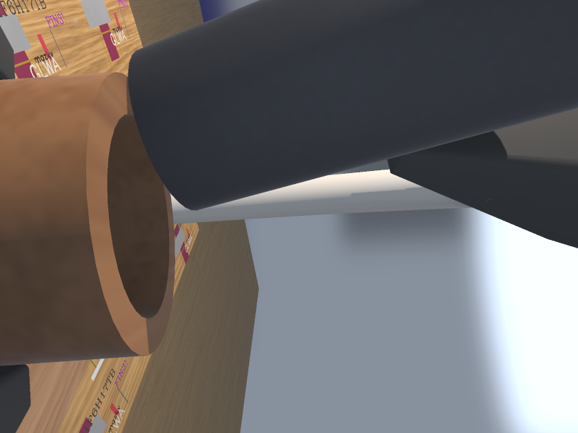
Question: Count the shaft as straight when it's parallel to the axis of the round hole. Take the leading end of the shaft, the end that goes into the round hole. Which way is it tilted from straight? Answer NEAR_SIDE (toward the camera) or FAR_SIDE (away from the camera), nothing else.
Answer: FAR_SIDE
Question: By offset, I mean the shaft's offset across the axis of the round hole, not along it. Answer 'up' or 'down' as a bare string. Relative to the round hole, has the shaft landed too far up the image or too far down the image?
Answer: up
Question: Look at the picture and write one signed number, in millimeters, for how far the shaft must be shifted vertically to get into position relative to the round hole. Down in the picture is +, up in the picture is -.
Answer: +11.3 mm
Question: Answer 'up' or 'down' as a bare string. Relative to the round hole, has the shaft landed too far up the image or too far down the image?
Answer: up
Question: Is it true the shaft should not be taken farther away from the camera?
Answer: Yes
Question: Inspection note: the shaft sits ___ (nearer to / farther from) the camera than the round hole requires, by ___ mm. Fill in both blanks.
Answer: Farther from, 8.8 mm
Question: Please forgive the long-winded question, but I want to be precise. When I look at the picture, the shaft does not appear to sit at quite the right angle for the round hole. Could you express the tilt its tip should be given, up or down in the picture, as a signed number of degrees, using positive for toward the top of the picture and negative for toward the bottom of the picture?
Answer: +11.6°
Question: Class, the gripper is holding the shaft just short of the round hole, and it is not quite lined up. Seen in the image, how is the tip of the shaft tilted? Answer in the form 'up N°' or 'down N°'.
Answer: down 11.6°
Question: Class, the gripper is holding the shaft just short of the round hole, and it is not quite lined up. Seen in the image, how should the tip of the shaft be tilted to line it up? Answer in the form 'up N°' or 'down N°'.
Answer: up 11.6°
